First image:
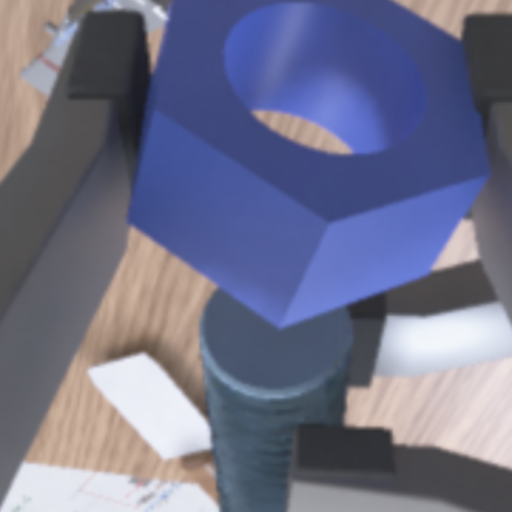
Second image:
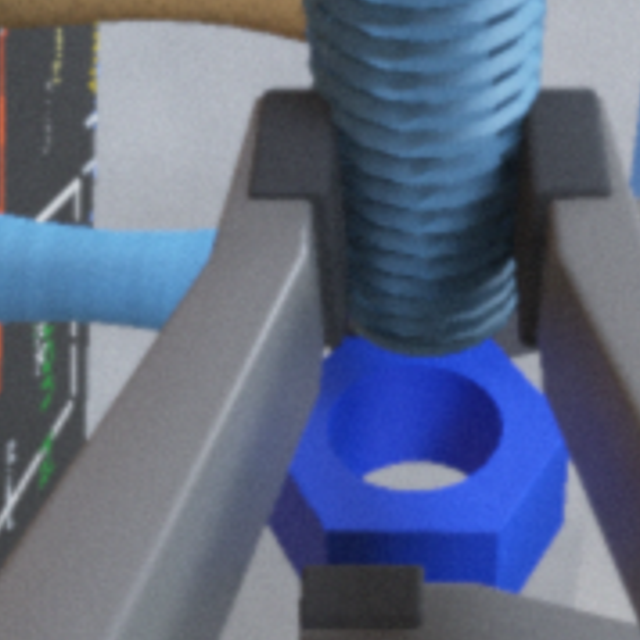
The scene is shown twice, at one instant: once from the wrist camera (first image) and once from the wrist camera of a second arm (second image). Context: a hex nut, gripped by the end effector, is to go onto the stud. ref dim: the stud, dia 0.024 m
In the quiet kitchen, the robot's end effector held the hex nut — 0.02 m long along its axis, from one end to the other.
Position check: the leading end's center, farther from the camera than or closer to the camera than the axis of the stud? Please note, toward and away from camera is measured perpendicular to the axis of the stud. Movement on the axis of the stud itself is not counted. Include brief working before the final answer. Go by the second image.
The second image: leading end at (415, 423), stud at (427, 282)
The first image: leading end at (282, 181), stud at (274, 323)
Let g be the gap along the axis, d the offset away from the second image's camera, and s the offset to the right in the second image
s ≈ -1.8 mm
In the second image it looks 19.9 mm out along the axis: 0.6 g - 0.8 d - 0.01 s = 19.9
In the first image it looks 1.5 mm across the axis (right is positive): -1.0 d - 0.08 s = 1.5
Solving: g = 31.3 mm, d = -1.4 mm
So: Closer

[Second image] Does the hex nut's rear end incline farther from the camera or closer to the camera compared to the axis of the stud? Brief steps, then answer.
Leading end at (415, 423)
20 mm back along its center line: (415, 522)
If it were straight, that would be at (416, 492)
The difference has a component of 32.3 px closer to the camera
At about 6.12 px/mm, that's 32.3 / 6.12 = 5.3 mm
Its rear end leans asin(5.3 / 20) = 15° that way, so its leading end points farther from the camera
So: Closer

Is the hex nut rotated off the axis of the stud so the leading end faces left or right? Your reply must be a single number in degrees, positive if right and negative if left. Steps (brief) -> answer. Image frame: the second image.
Leading end at (415, 423)
20 mm back along its center line: (415, 522)
If it were straight, that would be at (416, 492)
The difference has a component of 1.8 px left
At about 6.63 px/mm, that's 1.8 / 6.63 = 0.3 mm
Its rear end leans asin(0.3 / 20) = 1° that way, so its leading end points right
So: 1
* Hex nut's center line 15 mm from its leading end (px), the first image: (314, 103)
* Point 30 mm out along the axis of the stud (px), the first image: (271, 197)
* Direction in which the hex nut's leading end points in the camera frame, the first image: [-0.28, 0.71, 0.65]
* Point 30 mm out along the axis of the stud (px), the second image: (428, 410)
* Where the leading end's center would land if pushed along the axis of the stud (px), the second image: (412, 291)
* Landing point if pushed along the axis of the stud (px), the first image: (284, 312)
